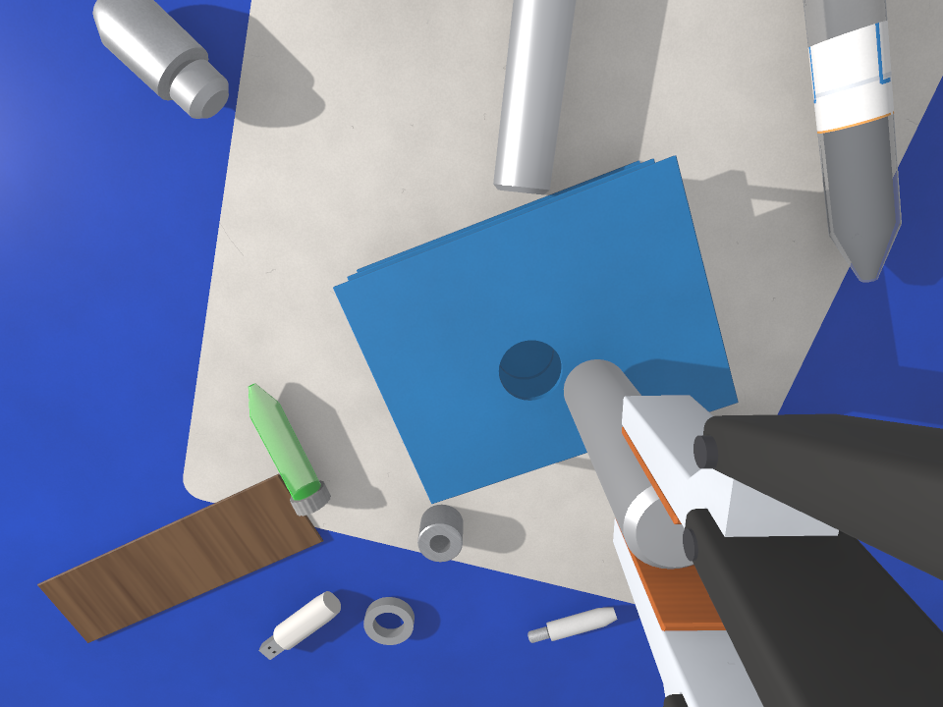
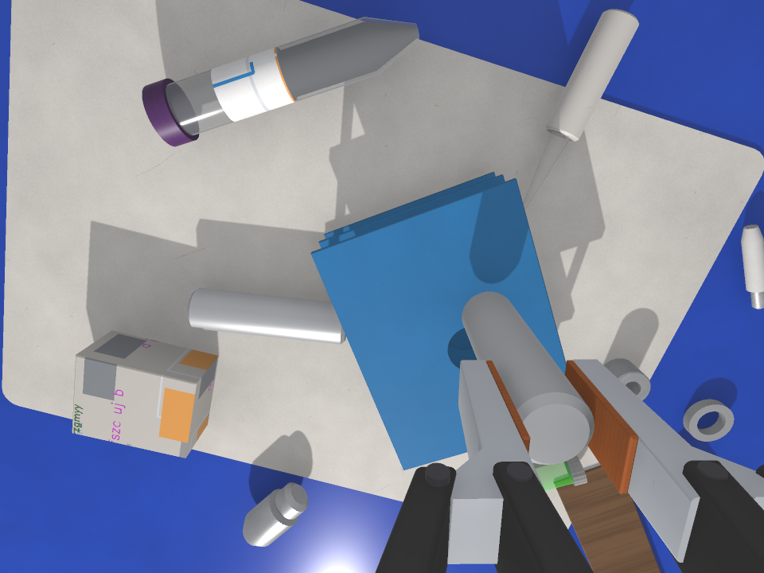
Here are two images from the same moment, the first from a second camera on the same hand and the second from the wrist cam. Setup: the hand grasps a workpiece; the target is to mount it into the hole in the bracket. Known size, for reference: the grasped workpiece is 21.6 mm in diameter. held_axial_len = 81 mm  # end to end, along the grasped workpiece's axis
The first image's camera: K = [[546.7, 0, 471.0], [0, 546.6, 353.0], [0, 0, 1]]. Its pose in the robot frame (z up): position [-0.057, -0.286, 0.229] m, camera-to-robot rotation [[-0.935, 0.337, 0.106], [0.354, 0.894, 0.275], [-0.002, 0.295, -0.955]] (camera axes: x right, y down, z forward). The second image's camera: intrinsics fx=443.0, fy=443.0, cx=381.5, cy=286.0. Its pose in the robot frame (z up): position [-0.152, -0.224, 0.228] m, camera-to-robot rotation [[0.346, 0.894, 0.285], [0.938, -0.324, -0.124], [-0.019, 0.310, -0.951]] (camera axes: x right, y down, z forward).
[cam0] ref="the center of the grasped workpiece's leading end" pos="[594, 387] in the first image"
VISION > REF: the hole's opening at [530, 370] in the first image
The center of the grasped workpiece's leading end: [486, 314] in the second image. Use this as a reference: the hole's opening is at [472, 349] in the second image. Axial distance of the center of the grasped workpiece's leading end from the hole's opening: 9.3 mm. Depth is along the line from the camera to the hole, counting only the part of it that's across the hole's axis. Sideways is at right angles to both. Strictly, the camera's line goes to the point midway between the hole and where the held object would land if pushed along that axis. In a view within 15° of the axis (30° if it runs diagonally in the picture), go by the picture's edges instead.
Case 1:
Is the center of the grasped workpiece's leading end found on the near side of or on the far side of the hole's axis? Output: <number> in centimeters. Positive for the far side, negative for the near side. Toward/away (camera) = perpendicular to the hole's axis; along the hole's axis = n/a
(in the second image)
-1.74
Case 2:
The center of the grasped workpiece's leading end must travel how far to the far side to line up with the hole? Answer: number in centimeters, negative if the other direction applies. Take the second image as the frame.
1.74
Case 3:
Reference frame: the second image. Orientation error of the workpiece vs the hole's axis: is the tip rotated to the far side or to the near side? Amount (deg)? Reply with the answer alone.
0°
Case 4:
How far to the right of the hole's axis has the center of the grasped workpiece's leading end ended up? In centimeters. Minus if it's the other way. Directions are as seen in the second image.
1.20
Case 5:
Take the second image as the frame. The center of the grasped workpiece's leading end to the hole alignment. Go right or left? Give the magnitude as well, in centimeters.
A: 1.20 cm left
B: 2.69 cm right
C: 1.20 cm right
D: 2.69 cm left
A
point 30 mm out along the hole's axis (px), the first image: [540, 402]
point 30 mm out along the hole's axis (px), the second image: [485, 383]
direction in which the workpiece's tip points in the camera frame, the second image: [0.02, -0.31, 0.95]
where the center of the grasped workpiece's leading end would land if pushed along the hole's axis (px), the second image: [482, 306]
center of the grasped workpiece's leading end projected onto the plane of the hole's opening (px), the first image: [588, 378]
